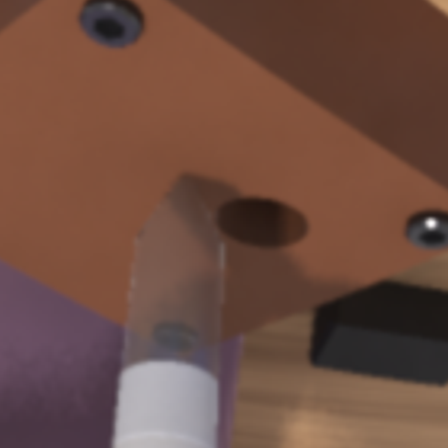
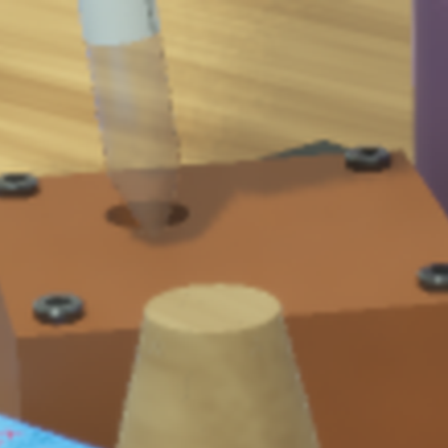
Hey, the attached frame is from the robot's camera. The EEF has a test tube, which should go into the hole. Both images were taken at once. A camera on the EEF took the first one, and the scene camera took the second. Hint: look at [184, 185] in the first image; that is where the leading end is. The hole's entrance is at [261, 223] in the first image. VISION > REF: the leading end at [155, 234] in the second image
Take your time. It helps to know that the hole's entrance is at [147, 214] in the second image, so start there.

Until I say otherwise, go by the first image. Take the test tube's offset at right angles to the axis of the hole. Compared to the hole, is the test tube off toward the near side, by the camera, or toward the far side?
Toward the near side, 7.2 mm.
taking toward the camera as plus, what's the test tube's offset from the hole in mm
+7.2 mm
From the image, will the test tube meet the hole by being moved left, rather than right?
No
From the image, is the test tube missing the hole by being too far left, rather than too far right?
Yes
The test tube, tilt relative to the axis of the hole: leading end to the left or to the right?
left
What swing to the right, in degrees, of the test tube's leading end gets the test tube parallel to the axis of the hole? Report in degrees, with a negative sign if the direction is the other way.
6
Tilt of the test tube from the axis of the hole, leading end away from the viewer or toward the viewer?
away
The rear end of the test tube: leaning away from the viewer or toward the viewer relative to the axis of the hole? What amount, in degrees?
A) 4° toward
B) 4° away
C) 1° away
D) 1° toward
A
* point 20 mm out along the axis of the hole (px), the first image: [237, 383]
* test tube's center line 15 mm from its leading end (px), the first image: [175, 304]
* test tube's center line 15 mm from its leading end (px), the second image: [134, 110]
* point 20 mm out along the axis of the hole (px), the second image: [140, 50]
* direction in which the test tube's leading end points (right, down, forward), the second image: [0.13, 0.86, 0.50]
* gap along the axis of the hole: 1.4 mm
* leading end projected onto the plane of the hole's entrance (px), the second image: [155, 246]
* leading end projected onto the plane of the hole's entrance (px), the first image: [187, 174]
